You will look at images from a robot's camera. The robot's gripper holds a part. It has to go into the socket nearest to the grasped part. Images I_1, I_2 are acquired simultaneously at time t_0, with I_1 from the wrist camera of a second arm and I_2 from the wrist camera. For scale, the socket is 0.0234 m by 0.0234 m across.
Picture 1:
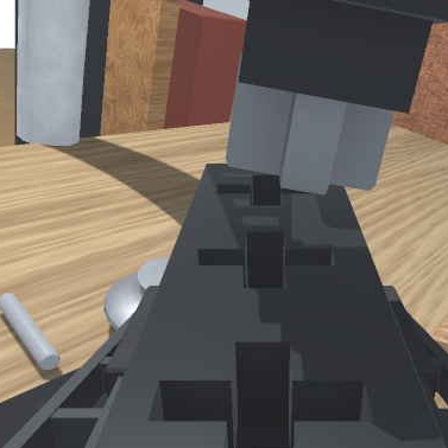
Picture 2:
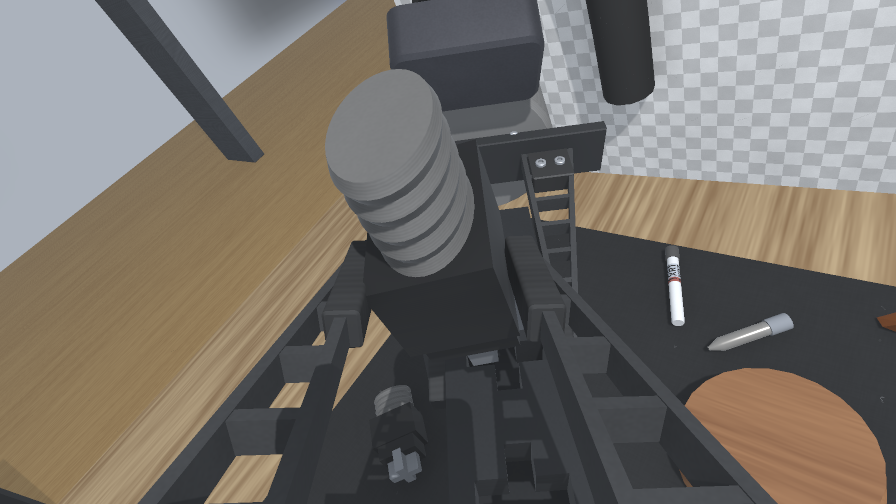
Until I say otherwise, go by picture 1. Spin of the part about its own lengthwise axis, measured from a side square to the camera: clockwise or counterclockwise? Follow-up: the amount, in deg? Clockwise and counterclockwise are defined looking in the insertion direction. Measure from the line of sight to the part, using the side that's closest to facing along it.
5° counterclockwise
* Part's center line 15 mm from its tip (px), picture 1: [318, 73]
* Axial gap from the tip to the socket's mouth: 14 mm
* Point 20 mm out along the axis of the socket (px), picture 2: [501, 313]
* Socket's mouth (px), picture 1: [264, 256]
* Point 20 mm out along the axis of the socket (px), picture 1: [263, 136]
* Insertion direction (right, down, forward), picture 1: [0.00, 0.88, 0.47]
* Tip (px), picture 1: [298, 174]
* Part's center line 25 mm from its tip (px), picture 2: [457, 275]
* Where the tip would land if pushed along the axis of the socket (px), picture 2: [486, 354]

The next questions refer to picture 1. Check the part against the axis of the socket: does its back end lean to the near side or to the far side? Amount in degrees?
4° to the far side
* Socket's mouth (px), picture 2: [505, 352]
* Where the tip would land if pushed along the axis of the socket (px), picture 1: [296, 257]
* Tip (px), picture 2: [483, 327]

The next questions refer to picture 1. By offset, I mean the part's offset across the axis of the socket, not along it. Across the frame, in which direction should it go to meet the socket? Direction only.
left
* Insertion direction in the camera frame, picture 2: [0.13, 0.68, 0.72]

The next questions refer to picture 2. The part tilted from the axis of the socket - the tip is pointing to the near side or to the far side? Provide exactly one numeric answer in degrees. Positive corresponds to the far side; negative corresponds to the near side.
4

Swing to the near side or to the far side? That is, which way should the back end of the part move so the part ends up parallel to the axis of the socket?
Far side
